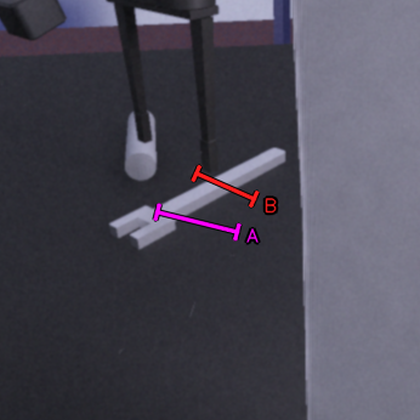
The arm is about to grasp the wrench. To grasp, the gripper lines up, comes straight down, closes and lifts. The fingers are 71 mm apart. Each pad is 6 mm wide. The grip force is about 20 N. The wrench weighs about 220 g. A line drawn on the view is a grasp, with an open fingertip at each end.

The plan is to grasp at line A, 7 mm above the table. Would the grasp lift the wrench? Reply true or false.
false
